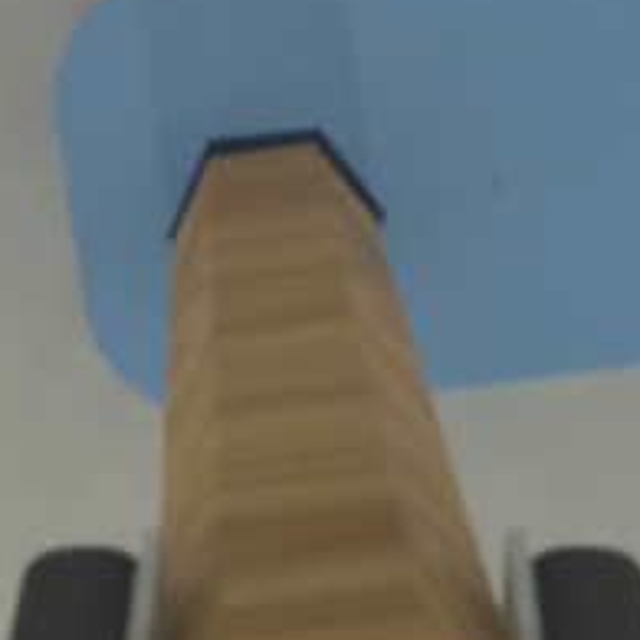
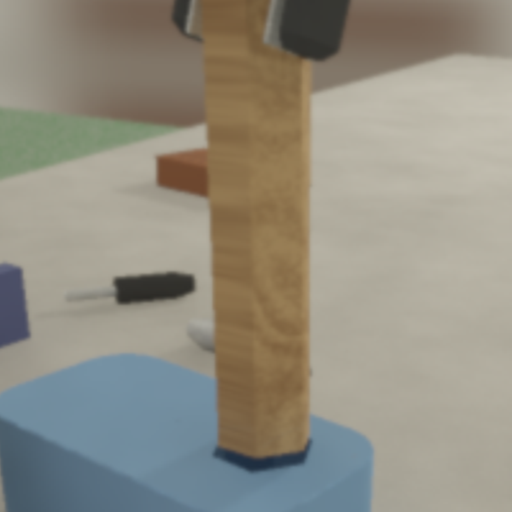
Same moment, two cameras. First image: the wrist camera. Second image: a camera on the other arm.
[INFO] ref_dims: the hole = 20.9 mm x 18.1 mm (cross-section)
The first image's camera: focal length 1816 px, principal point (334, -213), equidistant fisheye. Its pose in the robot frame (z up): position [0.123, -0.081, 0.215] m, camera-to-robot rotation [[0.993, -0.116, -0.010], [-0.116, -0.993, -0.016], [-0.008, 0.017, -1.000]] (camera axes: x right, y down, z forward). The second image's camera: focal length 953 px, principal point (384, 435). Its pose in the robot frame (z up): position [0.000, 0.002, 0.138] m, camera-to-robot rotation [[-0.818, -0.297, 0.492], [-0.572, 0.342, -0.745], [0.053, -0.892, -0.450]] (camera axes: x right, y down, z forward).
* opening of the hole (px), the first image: (275, 225)
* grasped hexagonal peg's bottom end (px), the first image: (273, 235)
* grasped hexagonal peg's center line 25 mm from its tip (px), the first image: (286, 331)
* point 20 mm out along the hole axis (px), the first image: (266, 286)
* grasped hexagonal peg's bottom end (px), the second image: (265, 439)
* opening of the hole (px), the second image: (263, 447)
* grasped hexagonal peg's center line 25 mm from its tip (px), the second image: (263, 314)
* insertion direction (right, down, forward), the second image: [-0.05, 0.89, 0.45]
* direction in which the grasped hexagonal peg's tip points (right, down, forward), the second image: [-0.03, 0.93, 0.37]
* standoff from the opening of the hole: 1.8 mm
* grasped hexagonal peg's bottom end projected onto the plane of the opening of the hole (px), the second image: (265, 447)
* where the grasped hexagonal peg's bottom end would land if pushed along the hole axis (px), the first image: (274, 230)

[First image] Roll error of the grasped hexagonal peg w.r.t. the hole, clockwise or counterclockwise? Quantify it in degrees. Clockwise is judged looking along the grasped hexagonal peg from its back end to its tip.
counterclockwise, 1.0°

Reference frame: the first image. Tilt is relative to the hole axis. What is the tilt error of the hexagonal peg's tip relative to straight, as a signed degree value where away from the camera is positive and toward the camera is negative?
-2.3°

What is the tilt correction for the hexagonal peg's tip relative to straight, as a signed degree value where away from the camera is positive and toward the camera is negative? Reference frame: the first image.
+2.3°

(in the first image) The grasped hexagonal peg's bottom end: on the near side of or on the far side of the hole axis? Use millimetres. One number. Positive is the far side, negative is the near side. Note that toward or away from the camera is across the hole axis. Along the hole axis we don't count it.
0.4

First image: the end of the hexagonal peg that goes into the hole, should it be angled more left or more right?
right

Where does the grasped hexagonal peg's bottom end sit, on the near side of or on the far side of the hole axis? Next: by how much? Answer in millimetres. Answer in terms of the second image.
far side, 0.2 mm

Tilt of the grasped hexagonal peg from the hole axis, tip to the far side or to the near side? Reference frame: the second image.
near side

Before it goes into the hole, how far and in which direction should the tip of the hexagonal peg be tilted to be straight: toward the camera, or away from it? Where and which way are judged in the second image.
5.5° away from the camera
